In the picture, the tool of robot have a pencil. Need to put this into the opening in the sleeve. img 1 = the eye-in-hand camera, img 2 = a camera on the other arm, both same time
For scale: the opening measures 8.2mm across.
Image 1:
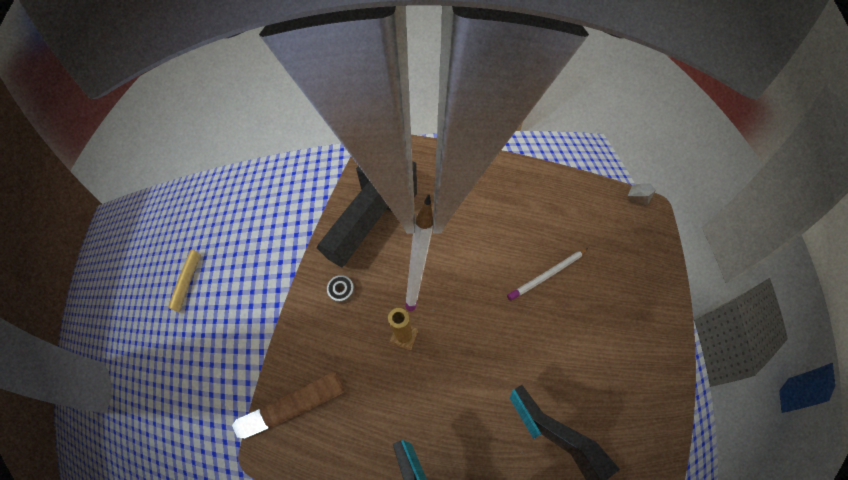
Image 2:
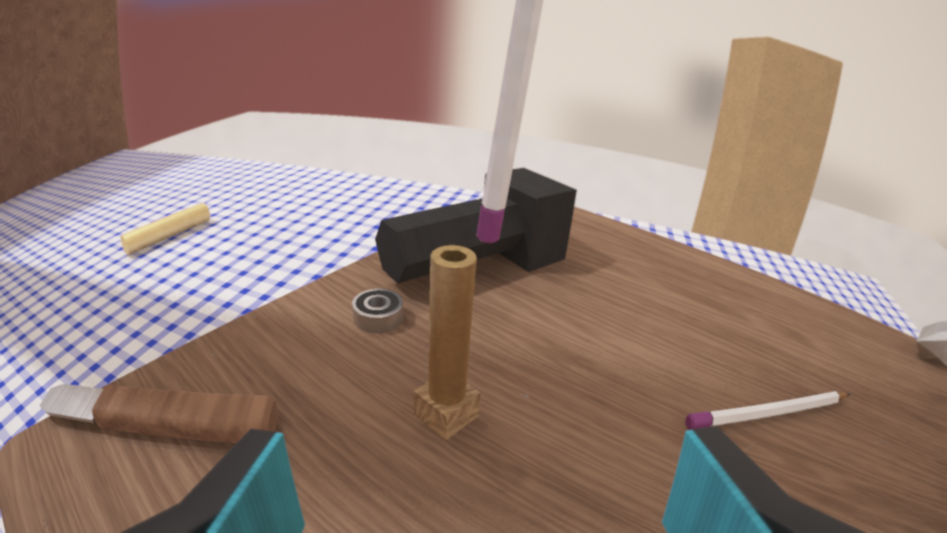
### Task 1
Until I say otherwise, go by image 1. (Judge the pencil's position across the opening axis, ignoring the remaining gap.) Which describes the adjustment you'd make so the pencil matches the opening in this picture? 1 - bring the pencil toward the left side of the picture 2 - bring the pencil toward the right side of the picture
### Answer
1
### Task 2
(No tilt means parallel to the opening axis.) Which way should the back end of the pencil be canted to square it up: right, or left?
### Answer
It should be canted left.
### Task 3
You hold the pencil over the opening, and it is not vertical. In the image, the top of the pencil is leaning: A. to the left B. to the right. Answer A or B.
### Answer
B
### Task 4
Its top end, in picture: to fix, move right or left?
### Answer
left
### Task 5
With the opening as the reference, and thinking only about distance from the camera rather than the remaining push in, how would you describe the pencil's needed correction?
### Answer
Closer to the camera
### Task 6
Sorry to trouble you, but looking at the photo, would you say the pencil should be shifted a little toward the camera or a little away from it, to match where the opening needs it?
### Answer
toward
